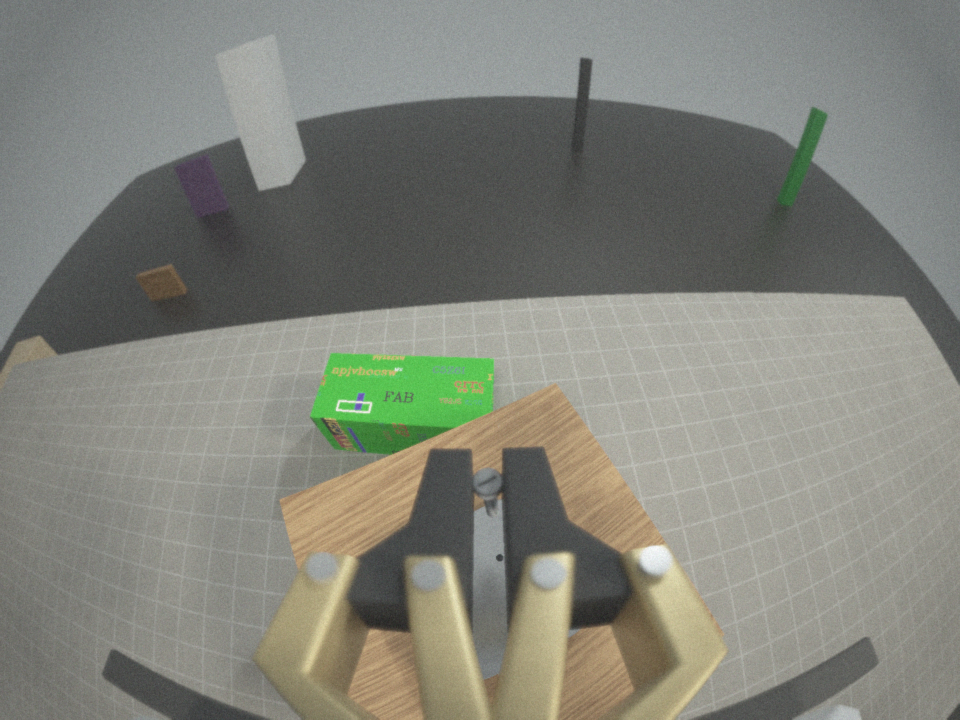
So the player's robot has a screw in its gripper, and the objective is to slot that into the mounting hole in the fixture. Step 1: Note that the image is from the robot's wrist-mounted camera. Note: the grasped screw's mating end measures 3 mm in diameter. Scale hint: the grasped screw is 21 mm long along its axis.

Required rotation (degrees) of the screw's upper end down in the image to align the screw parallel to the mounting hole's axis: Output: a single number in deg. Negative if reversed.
1
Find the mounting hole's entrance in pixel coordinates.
[499, 557]
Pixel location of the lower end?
[492, 511]
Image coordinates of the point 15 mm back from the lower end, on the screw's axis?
[489, 491]
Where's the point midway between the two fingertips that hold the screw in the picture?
[487, 472]
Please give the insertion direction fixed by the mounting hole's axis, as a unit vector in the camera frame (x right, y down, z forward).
[0.02, 0.60, 0.80]
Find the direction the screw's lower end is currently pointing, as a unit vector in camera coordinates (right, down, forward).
[0.08, 0.61, 0.79]
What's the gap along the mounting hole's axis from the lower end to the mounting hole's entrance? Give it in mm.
Hard to tell from nearly end-on: probably 71 to 89 mm. A look from the side would settle it.
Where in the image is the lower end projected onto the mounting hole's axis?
[507, 511]
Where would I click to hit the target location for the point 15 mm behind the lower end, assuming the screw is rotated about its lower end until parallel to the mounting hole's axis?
[493, 492]
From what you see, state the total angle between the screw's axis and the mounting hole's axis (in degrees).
3
